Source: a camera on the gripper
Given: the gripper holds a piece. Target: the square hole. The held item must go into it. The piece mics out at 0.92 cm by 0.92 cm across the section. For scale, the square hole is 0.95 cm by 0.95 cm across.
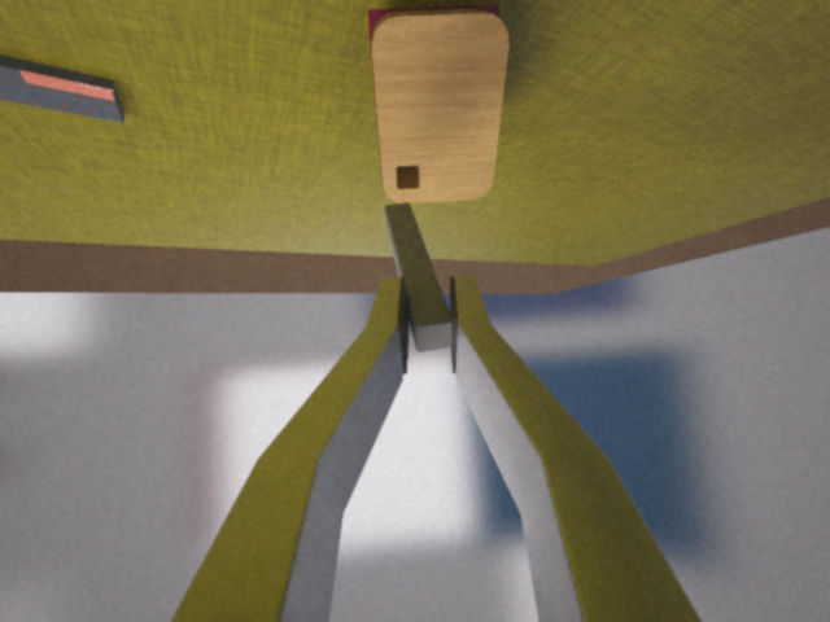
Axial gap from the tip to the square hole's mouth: 26 mm
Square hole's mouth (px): x=408, y=177

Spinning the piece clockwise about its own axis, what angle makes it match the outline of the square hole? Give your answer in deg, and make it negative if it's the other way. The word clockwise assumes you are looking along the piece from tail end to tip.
1

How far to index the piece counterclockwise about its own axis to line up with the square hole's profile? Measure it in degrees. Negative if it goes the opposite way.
-1
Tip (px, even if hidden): x=398, y=215

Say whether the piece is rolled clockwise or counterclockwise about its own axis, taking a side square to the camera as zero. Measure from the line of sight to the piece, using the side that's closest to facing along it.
Clockwise
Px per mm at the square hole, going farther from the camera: 2.4

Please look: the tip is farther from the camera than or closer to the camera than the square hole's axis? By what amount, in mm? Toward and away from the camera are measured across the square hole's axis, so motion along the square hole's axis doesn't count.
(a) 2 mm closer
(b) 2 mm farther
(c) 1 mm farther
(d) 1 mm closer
b

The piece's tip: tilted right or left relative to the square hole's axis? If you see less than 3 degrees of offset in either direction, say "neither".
Left

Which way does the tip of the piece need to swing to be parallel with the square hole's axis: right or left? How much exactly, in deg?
Right, 6 degrees
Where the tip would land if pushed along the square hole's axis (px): x=395, y=184
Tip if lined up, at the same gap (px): x=412, y=207
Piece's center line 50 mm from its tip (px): x=424, y=304
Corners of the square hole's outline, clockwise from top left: x=395, y=166, x=419, y=165, x=420, y=188, x=397, y=189
